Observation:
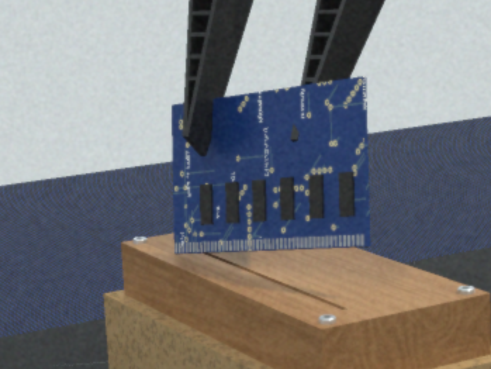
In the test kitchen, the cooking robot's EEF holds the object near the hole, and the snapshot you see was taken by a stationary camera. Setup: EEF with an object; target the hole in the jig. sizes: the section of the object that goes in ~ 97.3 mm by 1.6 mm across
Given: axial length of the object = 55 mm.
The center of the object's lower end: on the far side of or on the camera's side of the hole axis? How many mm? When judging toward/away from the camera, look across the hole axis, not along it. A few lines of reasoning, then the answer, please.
Bottom at [266, 250], hole at [268, 278]
Gap along the axis ≈ 9.0 mm
Pushed straight in, it lands at [267, 275]
Its miss has a component of 2.5 px away from the camera
Scale that way ≈ 0.74 px/mm
Offset = 2.5 / 0.74 = 3.4 mm
Answer: far side, 3.4 mm
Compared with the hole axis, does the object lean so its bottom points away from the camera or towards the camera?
towards
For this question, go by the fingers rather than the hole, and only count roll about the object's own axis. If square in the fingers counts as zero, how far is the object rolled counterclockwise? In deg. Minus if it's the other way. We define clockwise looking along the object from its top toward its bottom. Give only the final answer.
-23
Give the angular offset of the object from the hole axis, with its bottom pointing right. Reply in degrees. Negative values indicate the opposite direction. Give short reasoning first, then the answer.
Bottom at [266, 250]
50 mm back along its center line: [262, 105]
If it were straight, that would be at [258, 106]
The difference has a component of 4.2 px right
At about 2.94 px/mm, that's 4.2 / 2.94 = 1.4 mm
Its top leans asin(1.4 / 50) = 2° that way, so its bottom points left
Answer: -2
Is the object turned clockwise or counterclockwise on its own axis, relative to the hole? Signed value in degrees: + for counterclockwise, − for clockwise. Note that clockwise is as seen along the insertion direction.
14
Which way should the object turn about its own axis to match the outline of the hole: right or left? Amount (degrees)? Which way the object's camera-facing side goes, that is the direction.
left, 14°
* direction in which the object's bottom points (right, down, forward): [0.02, 1.00, -0.04]
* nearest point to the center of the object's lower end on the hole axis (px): [267, 252]
